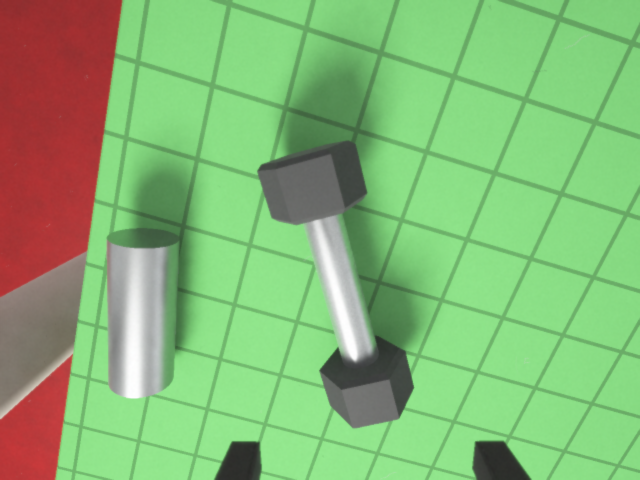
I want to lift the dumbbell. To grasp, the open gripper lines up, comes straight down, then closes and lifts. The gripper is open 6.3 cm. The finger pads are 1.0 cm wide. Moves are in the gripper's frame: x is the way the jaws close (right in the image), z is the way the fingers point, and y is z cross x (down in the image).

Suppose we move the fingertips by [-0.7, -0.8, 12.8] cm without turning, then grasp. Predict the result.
It slips out of the fingers as they lift.

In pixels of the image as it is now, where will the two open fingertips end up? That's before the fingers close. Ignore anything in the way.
[282, 275] and [388, 274]

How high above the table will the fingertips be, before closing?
3.0 cm
